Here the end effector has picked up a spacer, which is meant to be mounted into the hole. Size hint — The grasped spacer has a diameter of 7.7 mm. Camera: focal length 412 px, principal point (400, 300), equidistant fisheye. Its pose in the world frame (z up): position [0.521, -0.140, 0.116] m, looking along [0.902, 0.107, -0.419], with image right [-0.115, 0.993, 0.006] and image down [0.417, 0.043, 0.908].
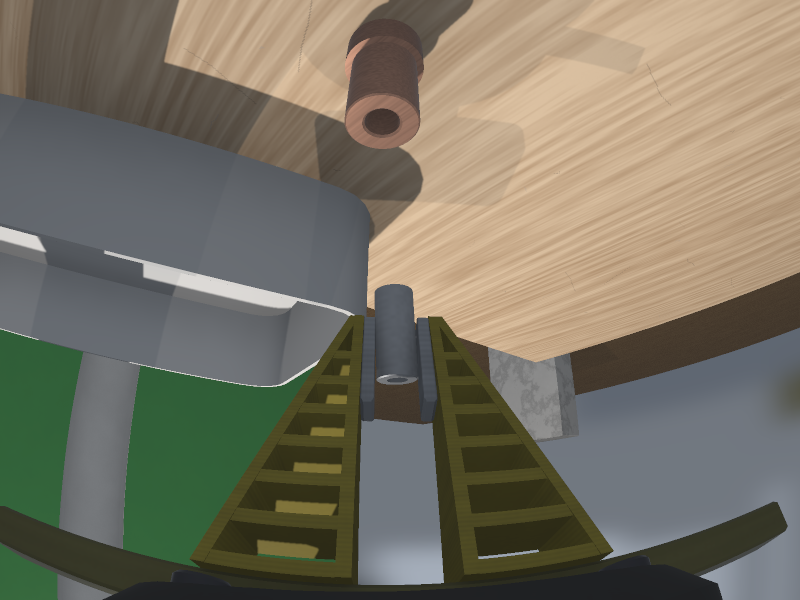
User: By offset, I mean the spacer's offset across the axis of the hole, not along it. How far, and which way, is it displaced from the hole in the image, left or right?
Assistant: 3 mm right
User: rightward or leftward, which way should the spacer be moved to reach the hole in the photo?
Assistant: leftward
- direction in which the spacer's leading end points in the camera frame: [-0.05, -0.91, 0.42]
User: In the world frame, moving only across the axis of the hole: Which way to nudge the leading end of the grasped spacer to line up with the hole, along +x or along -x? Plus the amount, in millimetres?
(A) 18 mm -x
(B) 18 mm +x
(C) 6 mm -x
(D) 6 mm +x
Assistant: C
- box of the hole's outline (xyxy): [364, 110, 400, 136]
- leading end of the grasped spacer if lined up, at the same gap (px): (378, 278)
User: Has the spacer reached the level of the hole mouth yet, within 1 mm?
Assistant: no
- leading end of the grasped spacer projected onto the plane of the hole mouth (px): (394, 140)
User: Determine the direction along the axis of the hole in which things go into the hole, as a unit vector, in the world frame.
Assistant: [0.00, 0.00, -1.00]
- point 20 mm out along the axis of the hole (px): (380, 183)
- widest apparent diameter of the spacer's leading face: 38 px
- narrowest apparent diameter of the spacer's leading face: 17 px
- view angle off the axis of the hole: 41°
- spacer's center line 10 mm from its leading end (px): (395, 340)
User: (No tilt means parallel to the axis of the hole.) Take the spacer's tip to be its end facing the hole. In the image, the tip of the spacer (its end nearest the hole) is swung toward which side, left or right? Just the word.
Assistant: left
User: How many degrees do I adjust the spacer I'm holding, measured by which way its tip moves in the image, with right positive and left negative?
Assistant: 2°
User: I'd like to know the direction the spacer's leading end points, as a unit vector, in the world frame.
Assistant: [0.00, -0.04, -1.00]
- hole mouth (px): (382, 123)
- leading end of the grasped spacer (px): (393, 292)
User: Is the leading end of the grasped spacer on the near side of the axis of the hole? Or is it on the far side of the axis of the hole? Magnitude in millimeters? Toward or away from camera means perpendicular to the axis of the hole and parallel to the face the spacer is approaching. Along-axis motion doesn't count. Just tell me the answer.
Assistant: 6 mm to the far side
